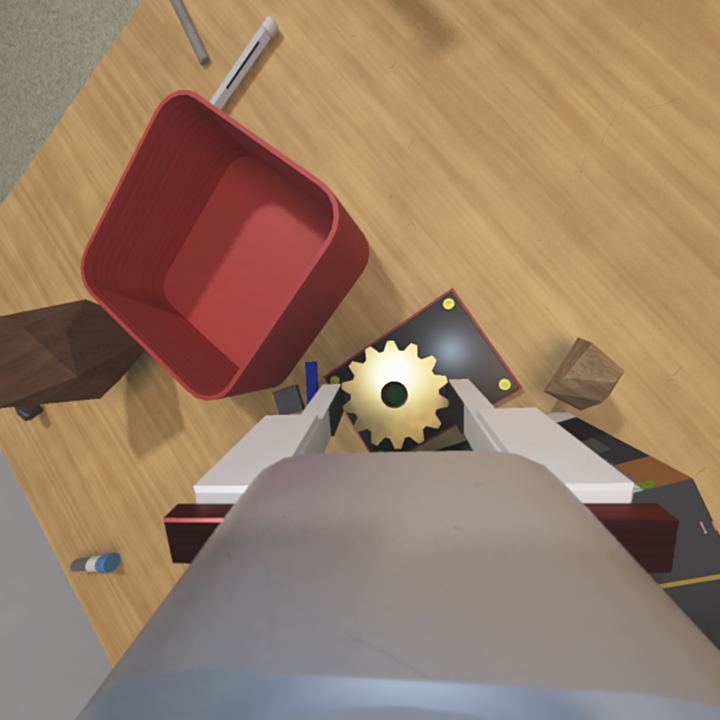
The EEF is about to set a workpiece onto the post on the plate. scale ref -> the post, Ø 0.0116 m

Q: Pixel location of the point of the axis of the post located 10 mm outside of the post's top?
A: [394, 397]

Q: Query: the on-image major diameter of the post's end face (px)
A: 21 px

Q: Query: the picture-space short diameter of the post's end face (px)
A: 20 px

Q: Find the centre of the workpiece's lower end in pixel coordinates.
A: [394, 393]

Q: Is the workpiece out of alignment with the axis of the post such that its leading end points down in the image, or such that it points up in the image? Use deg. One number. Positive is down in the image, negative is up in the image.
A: 4.3

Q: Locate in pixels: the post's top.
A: [397, 395]

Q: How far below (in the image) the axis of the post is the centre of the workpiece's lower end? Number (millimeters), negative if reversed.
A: -2.4

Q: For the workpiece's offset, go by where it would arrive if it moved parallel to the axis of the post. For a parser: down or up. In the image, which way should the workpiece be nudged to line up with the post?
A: down

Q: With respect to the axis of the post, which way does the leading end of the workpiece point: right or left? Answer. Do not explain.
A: Left

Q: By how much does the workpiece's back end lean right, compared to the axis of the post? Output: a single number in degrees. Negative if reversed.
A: 9.9

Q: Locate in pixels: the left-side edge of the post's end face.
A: [387, 394]

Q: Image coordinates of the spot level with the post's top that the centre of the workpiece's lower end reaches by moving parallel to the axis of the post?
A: [397, 390]

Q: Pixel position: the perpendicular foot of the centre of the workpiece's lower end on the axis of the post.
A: [394, 397]

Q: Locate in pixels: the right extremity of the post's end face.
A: [408, 395]
